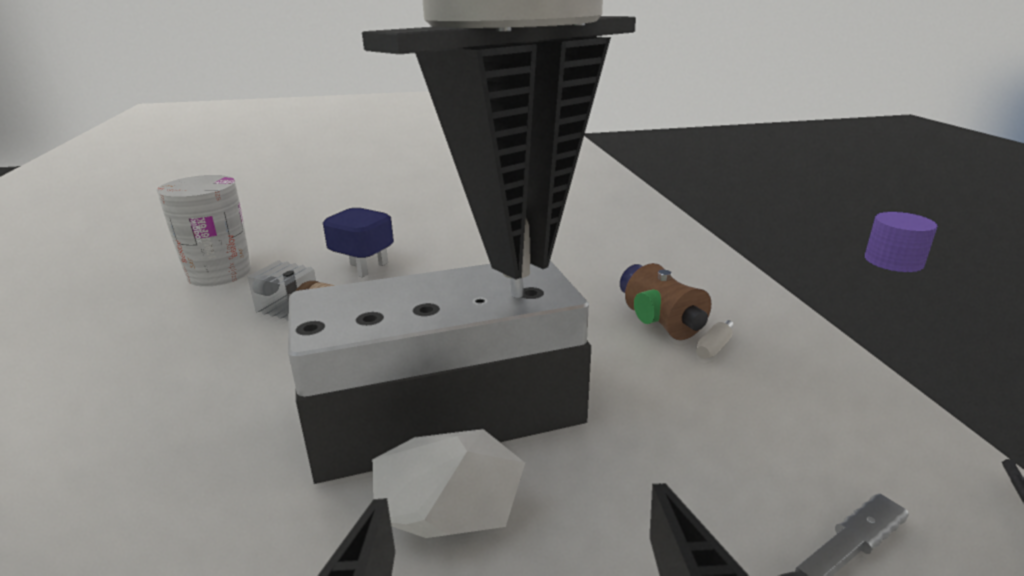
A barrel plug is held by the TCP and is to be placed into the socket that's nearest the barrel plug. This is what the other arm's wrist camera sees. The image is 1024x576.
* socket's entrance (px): (531, 293)
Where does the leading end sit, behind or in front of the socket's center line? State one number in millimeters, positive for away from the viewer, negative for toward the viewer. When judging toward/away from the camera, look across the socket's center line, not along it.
-4
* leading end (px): (517, 296)
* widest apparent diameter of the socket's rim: 13 px
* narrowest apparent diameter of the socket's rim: 6 px
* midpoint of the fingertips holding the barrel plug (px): (520, 267)
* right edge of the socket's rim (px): (537, 293)
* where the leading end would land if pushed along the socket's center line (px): (517, 296)
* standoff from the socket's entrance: 0 mm
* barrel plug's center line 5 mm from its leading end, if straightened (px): (517, 286)
